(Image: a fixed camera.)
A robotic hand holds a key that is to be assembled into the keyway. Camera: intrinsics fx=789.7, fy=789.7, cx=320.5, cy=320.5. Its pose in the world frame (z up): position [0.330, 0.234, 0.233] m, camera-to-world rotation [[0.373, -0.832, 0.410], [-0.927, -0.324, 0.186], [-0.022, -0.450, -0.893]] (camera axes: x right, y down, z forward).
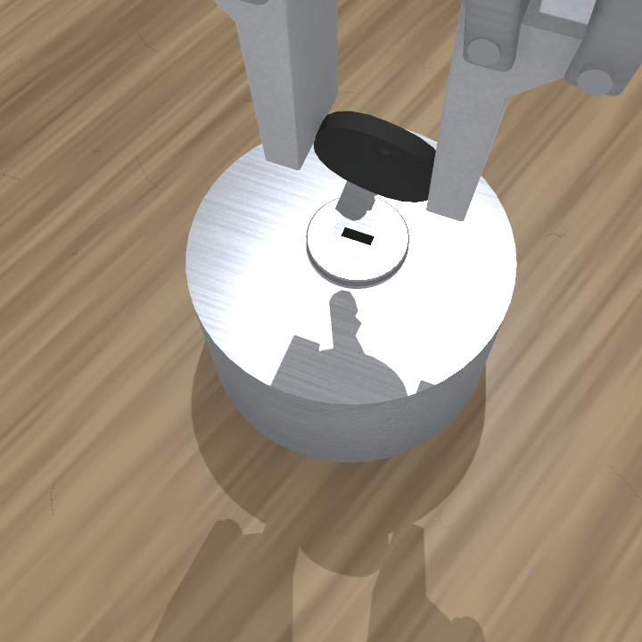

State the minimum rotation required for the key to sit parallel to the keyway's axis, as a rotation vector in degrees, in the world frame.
[-14, 13, 0]
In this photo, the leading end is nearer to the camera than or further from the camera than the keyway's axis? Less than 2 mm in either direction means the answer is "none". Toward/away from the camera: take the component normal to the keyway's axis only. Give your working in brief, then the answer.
Leading end at [350, 214], keyway at [357, 236]
Gap along the axis ≈ 19.4 mm
Pushed straight in, it lands at [349, 255]
Its miss has a component of 19.4 px nearer to the camera
Scale that way ≈ 3.16 px/mm
Offset = 19.4 / 3.16 = 6.1 mm
Final answer: nearer
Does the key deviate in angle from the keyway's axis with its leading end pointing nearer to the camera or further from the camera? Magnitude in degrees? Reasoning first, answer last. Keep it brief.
Leading end at [350, 214]
50 mm back along its center line: [391, 133]
If it were straight, that would be at [353, 63]
The difference has a component of 59.6 px nearer to the camera
At about 4.11 px/mm, that's 59.6 / 4.11 = 14.5 mm
Its upper end leans asin(14.5 / 50) = 17° that way, so its leading end points further from the camera
Final answer: 17° further
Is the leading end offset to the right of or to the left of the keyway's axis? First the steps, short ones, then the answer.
Leading end at [350, 214], keyway at [357, 236]
Gap along the axis ≈ 19.4 mm
Pushed straight in, it lands at [349, 255]
Its miss has a component of 7.3 px to the left
Scale that way ≈ 3.72 px/mm
Offset = 7.3 / 3.72 = 2.0 mm
Final answer: left
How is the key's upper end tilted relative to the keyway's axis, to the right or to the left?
right
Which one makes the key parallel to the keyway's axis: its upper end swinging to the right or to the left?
left
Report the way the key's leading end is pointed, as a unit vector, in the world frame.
[0.23, 0.23, -0.95]
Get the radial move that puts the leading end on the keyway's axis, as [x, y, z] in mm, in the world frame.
[6.5, 0.2, 0.0]
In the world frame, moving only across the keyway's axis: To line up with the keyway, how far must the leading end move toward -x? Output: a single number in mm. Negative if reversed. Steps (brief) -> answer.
Move to the right ≈ 2.0 mm, along [0.33, -0.94, 0.00]
Move further from the camera ≈ 6.1 mm, along [0.94, 0.33, 0.00]
x: 2.0 × 0.33 + 6.1 × 0.94 = 6.4 mm
Final answer: -6.4
